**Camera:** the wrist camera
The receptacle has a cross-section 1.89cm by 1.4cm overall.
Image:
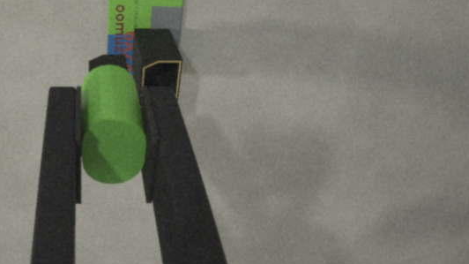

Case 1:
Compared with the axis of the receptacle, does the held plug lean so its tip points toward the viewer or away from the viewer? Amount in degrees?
0 deg

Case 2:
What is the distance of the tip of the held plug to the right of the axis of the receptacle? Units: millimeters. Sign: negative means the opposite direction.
-20.1

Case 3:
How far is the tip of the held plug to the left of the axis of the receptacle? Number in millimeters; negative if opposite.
20.1

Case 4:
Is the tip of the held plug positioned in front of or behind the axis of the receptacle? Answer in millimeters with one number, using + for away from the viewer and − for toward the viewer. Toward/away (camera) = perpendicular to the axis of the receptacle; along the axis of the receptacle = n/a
-14.1

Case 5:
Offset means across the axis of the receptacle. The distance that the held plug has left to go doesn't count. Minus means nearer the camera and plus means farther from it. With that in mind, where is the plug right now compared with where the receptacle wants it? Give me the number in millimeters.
-14.1 mm
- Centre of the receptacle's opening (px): (160, 83)
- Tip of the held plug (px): (106, 76)
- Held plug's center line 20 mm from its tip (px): (109, 103)
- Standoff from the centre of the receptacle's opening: 11.1 mm
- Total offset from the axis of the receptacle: 24.5 mm
